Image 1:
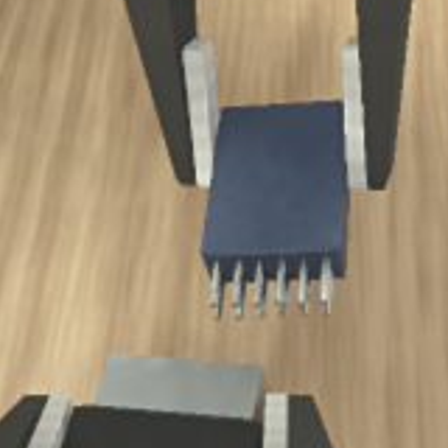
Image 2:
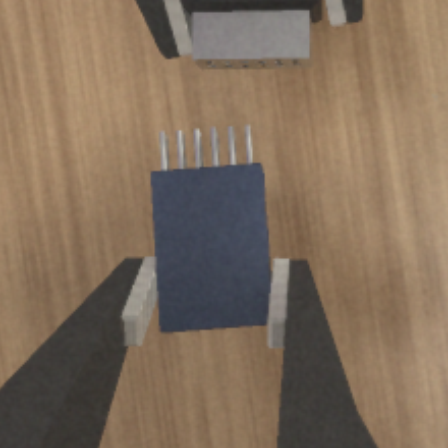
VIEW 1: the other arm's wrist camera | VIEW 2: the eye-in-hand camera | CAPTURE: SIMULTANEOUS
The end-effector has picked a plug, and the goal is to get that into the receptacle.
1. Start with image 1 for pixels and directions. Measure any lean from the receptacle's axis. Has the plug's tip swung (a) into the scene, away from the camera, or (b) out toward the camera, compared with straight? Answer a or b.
a

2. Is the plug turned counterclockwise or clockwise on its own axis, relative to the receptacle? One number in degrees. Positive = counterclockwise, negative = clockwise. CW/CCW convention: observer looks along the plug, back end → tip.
-4

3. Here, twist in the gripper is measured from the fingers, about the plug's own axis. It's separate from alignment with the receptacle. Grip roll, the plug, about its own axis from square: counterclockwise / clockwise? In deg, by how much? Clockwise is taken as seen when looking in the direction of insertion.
0°

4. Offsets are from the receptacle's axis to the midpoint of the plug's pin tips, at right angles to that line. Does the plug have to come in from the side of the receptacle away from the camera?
No

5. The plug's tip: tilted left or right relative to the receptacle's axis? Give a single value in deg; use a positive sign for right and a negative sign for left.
6

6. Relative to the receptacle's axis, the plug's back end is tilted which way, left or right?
left

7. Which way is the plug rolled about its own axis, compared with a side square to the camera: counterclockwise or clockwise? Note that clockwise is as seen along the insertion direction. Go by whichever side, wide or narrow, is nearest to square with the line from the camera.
clockwise
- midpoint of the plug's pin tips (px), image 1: [269, 310]
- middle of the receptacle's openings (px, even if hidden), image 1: [190, 377]
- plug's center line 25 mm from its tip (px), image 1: [285, 144]
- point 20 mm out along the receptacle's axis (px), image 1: [225, 238]
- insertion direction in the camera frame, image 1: [-0.14, 0.80, -0.58]
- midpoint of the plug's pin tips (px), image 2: [205, 130]
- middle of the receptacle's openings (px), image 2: [253, 63]
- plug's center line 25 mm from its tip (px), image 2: [216, 298]
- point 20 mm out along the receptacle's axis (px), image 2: [252, 197]
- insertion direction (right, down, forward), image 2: [0.00, -1.00, 0.04]
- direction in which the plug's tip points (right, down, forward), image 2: [-0.08, -0.99, 0.11]
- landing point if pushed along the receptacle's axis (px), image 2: [206, 64]
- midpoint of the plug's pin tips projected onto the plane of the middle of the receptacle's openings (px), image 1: [254, 382]
